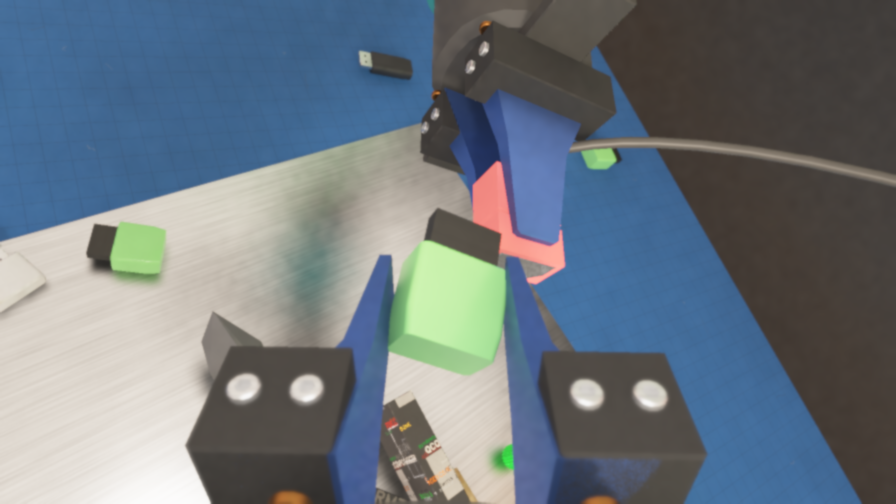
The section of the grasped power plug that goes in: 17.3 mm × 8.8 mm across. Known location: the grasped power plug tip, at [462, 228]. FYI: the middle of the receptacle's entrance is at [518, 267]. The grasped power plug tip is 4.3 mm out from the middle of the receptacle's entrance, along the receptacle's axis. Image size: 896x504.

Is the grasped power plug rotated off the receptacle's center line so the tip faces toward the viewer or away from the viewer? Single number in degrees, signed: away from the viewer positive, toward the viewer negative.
+4.1
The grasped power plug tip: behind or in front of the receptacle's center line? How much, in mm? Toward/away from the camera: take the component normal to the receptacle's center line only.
in front, 31.0 mm
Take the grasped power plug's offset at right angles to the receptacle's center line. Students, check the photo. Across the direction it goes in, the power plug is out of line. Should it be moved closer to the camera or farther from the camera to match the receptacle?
Farther
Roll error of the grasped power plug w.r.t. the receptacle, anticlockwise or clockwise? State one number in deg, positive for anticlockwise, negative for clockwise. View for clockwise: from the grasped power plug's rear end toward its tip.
+3.7
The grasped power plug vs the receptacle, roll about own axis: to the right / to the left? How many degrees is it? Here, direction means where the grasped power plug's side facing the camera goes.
left, 3.7°
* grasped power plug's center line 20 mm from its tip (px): [449, 301]
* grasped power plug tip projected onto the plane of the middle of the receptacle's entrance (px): [462, 213]
